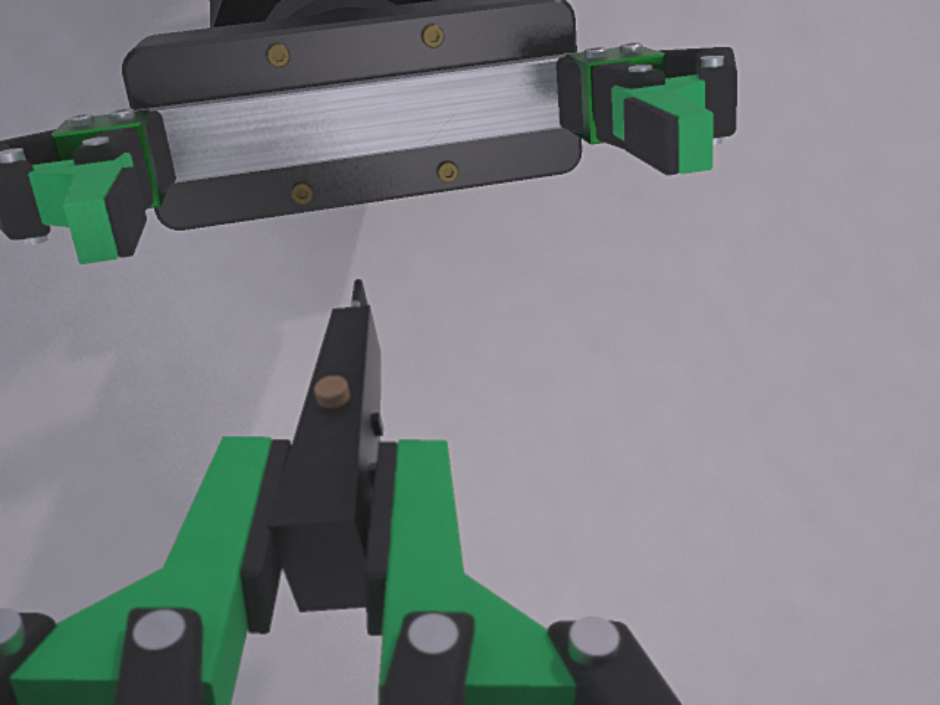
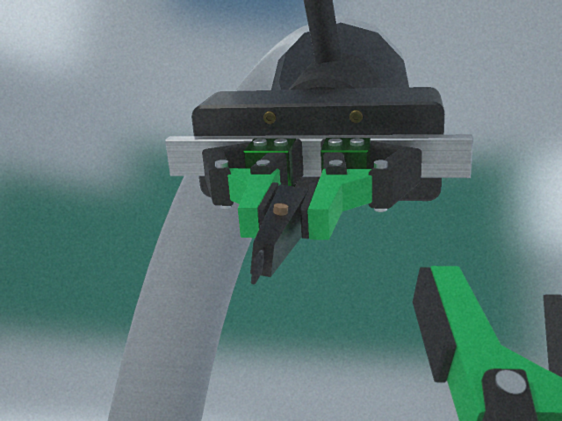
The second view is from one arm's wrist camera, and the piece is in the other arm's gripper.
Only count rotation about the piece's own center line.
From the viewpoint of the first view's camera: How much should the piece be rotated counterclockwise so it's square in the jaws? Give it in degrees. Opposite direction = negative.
-9

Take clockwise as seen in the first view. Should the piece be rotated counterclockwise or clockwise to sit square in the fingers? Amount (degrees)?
9 degrees clockwise

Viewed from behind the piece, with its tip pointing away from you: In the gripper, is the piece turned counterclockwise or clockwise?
counterclockwise
